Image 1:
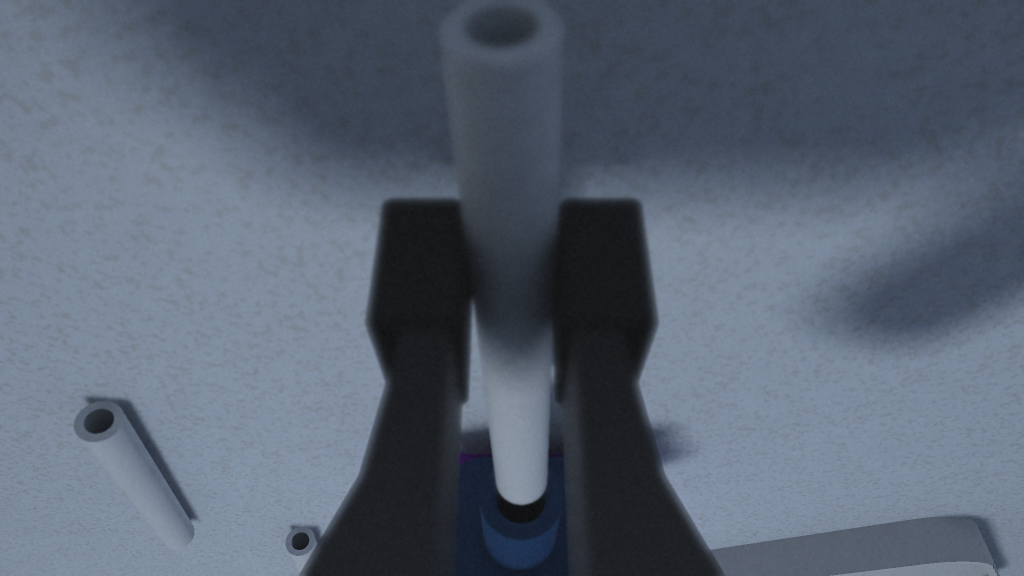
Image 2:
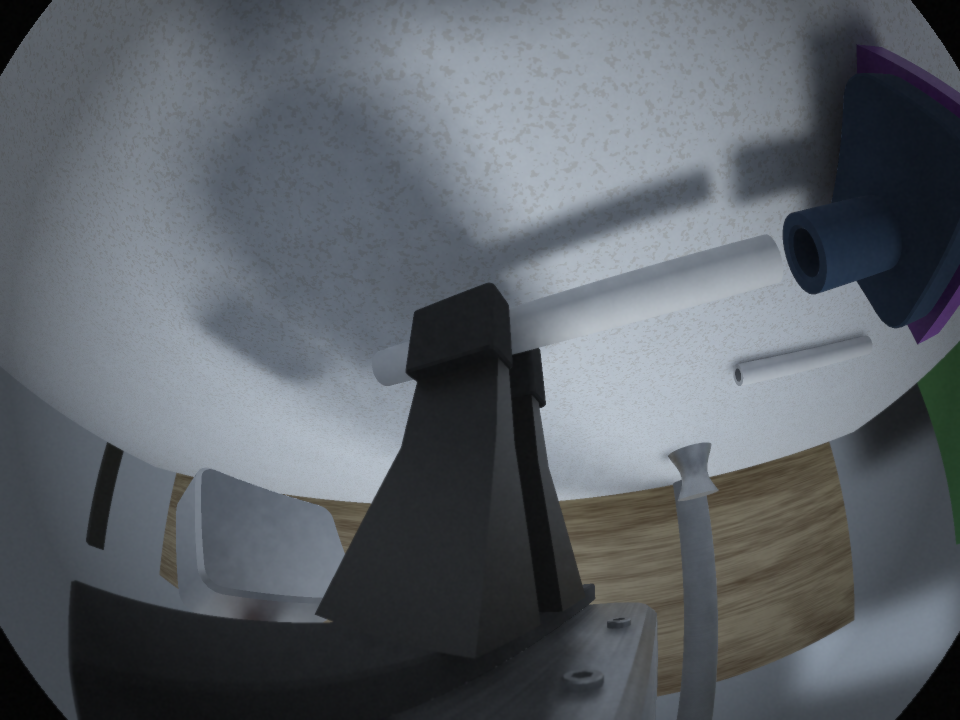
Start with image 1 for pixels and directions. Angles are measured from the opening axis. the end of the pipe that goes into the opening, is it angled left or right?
right
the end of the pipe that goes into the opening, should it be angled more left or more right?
left
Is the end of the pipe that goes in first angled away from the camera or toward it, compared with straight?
toward
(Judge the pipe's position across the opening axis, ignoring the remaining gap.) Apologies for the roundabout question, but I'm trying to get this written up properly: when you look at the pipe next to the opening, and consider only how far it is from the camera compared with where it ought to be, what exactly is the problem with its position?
It's too far from the camera
